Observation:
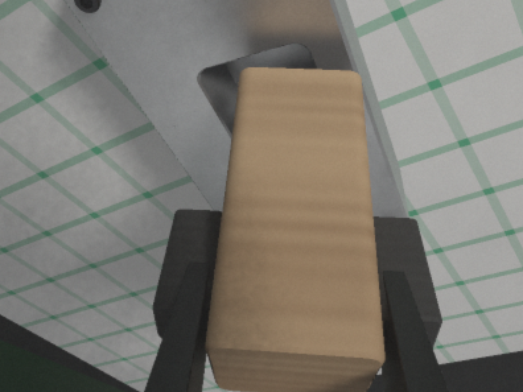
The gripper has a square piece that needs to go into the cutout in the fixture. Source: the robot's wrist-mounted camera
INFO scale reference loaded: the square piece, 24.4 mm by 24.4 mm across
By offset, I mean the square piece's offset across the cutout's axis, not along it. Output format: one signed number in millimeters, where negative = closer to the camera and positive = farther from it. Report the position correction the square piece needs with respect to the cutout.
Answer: 2.3
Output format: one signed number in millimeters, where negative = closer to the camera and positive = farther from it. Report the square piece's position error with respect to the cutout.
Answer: -2.3
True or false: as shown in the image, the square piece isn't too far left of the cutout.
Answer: True
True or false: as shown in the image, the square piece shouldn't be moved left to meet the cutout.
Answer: False
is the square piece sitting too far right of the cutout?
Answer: yes
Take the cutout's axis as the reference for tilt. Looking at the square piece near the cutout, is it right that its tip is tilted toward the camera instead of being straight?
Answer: Yes
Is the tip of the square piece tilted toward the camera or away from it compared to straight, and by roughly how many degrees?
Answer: Toward the camera, 7°
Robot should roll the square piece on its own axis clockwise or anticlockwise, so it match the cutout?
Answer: anticlockwise
